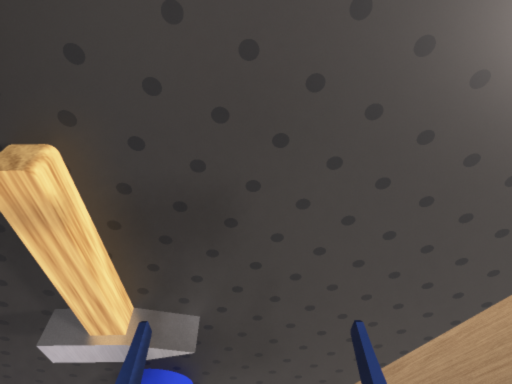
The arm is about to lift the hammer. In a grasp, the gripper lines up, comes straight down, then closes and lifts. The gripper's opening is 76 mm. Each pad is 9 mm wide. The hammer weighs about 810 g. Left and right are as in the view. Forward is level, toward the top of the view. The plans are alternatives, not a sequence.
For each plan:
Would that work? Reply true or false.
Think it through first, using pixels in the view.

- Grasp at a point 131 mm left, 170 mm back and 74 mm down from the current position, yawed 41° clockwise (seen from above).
Open fingertips: (64, 326) and (145, 352)
Their height above the table: 13 mm
Way in: a finger hits the hammer at (52, 350).
Answer: false

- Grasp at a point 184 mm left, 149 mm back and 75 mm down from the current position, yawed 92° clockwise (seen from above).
Open fingertips: (53, 348) and (18, 304)
Their height above the table: 12 mm
Way in: clear.
Between the pads: nothing. They close 9 mm to the side of it.
Answer: false
